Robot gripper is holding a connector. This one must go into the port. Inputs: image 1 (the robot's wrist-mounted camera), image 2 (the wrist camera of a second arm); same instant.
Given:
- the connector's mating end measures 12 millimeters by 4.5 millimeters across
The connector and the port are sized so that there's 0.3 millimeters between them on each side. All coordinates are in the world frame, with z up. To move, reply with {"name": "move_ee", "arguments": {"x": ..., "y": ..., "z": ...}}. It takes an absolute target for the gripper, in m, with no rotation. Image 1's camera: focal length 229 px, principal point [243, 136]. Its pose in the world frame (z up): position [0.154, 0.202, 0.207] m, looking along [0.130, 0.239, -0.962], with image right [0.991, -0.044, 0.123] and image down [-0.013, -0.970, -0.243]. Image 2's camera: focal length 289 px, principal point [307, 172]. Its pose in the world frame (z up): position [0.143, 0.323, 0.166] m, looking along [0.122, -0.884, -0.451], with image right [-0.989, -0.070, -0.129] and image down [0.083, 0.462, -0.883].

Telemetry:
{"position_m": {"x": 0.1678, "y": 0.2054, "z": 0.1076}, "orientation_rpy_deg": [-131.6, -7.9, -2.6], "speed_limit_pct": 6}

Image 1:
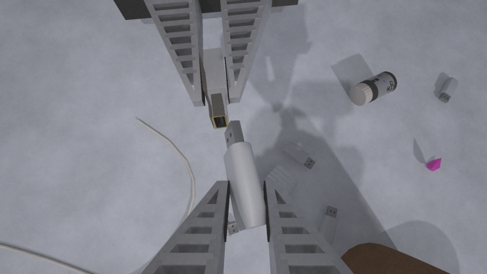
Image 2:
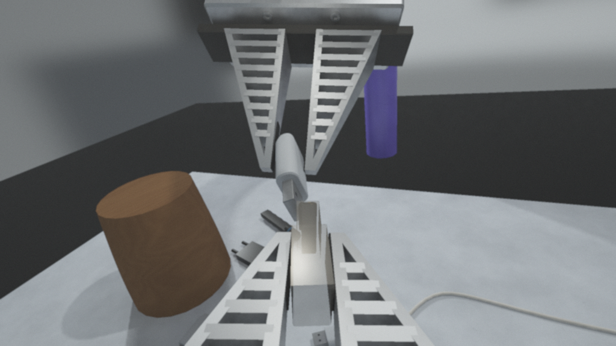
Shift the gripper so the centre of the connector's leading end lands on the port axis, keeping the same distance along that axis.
{"name": "move_ee", "arguments": {"x": 0.1629, "y": 0.2048, "z": 0.1067}}

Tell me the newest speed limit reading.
6%
